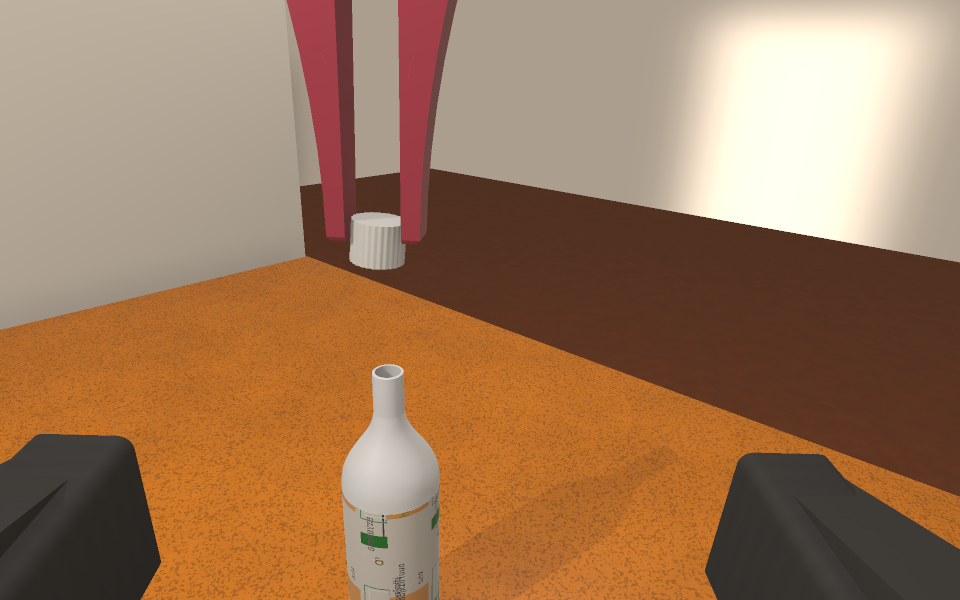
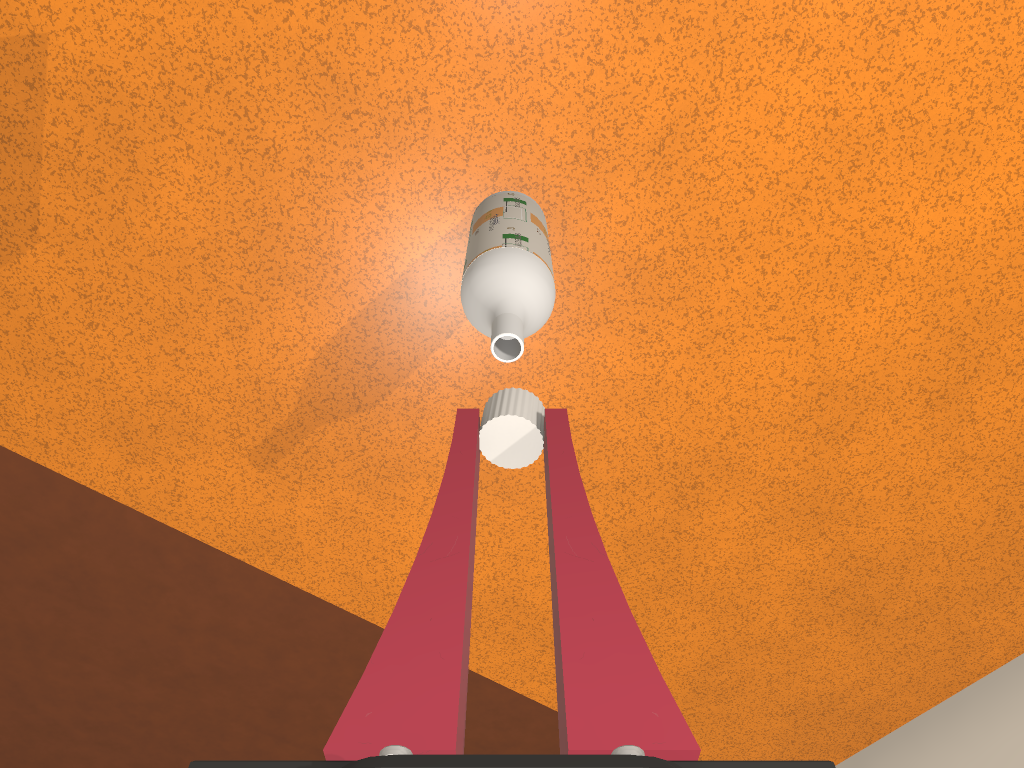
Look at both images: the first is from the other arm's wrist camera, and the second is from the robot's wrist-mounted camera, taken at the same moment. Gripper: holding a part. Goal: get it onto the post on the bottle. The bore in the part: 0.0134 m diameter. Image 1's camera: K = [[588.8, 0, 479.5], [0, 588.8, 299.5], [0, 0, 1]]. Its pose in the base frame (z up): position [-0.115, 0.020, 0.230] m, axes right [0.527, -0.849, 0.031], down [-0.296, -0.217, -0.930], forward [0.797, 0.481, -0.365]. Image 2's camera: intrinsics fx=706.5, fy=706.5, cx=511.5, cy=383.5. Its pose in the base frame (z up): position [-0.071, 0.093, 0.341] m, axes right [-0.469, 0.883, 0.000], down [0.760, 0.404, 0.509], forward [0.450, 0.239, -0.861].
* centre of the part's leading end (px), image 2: (514, 414)
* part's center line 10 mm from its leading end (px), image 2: (511, 433)
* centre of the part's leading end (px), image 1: (377, 260)

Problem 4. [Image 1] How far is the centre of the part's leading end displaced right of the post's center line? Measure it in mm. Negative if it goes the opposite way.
-2

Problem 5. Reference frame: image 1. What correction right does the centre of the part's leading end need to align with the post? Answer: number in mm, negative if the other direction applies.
+2
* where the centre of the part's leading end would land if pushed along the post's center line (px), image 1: (381, 371)
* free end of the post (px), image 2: (507, 348)
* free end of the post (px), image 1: (387, 371)
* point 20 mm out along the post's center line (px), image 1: (386, 320)
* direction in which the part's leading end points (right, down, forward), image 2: [0.08, -0.51, 0.86]
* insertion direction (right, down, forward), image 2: [0.00, -0.51, 0.86]
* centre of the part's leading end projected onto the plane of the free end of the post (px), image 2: (514, 347)
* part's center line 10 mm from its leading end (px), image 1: (378, 231)
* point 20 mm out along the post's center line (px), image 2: (507, 377)
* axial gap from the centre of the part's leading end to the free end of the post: 42 mm

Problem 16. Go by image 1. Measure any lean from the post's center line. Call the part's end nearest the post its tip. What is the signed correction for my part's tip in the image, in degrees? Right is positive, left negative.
5°

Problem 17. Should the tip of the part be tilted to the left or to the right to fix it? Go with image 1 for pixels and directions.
The tip should be tilted to the right.
